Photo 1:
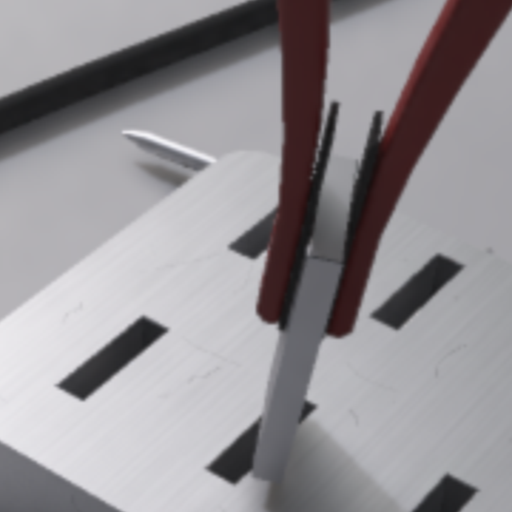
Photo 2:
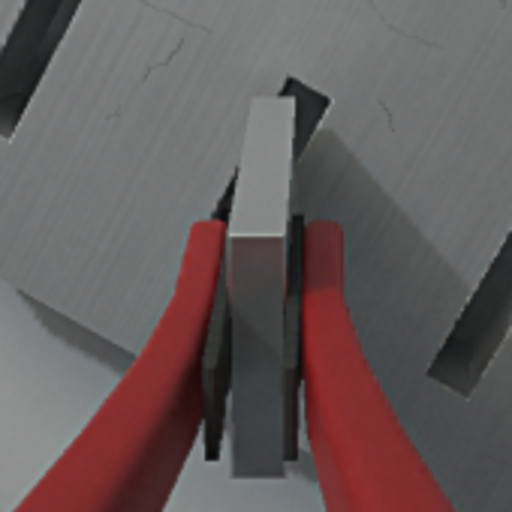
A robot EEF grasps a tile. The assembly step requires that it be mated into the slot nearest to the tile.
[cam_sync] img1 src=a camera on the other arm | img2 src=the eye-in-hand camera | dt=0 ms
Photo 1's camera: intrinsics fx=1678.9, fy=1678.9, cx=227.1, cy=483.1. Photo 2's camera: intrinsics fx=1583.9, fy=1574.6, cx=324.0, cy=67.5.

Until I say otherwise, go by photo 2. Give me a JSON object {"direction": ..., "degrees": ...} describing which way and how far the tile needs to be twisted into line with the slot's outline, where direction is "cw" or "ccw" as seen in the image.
{"direction": "cw", "degrees": 28}

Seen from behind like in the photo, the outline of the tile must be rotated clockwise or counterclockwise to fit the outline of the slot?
clockwise

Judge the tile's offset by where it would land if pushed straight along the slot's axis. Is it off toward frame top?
No

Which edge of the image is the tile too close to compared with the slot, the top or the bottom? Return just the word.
bottom

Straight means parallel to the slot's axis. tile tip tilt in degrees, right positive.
-7

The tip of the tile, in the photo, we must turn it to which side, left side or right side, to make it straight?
right

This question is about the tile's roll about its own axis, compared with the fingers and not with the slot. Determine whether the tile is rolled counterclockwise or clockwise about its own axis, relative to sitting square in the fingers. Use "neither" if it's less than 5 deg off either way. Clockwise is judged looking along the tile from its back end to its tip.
neither

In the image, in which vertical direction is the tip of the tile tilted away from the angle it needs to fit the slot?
Up

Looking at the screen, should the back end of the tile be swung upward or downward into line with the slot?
upward
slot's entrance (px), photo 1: (262, 436)
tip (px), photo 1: (274, 429)
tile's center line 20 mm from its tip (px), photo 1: (301, 328)
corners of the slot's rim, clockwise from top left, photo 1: (205, 468), (288, 391), (317, 406), (234, 484)
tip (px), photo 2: (274, 192)
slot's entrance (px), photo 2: (262, 174)
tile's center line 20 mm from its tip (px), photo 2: (267, 261)
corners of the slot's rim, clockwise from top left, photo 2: (288, 76), (331, 100), (237, 269), (195, 245)
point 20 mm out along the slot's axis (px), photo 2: (227, 223)
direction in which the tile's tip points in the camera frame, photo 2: [0.00, -0.22, 0.97]
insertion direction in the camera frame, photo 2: [0.11, -0.15, 0.98]
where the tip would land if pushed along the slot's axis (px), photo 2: (278, 185)
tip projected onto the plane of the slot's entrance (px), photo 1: (273, 443)
